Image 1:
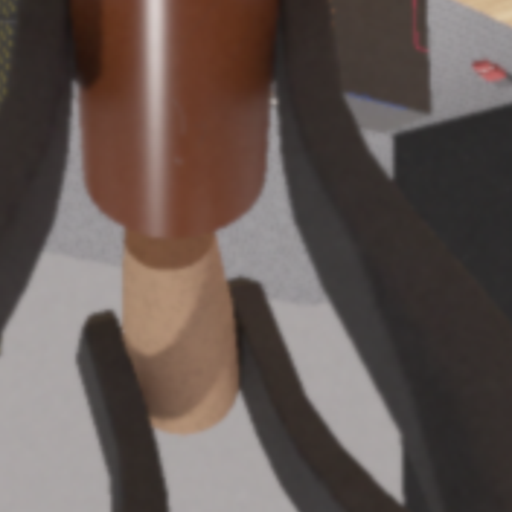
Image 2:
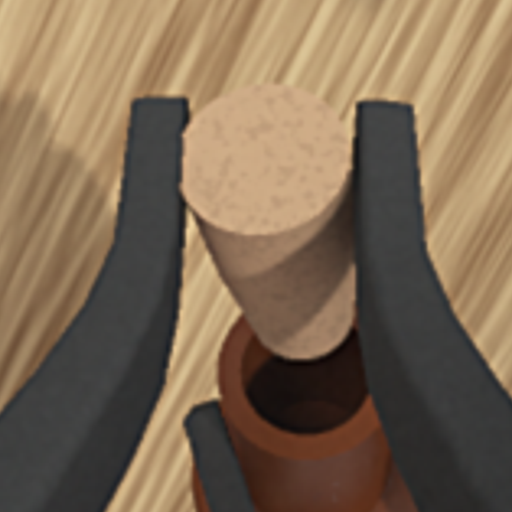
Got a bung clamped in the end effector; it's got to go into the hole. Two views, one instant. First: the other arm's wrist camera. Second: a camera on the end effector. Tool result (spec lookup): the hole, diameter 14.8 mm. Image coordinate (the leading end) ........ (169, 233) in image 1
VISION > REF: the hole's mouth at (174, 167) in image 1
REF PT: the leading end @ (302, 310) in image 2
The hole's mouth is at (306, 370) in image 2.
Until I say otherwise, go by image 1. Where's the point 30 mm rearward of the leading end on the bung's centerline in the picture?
(183, 376)
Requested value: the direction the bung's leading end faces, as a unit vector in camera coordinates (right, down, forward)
[-0.06, -0.78, -0.62]
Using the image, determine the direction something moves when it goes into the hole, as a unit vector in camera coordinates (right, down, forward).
[0.00, -0.81, -0.59]
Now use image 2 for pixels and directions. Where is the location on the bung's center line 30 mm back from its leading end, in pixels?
(264, 166)
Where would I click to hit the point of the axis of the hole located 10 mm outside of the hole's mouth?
(303, 336)
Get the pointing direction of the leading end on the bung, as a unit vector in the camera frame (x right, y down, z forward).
[0.15, 0.55, 0.82]
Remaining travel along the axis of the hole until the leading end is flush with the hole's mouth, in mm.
13 mm
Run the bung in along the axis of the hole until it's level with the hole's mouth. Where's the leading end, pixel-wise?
(306, 354)
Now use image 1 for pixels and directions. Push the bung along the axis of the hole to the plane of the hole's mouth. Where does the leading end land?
(169, 156)
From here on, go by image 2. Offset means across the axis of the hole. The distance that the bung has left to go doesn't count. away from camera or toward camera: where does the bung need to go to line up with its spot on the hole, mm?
toward camera, 2 mm
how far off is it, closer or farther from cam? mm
farther, 2 mm
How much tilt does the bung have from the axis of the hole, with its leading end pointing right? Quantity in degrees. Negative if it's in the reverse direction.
4
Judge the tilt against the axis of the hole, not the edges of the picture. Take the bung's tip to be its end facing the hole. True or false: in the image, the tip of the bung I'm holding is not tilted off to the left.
True
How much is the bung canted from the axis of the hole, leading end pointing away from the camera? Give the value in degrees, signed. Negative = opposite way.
-1
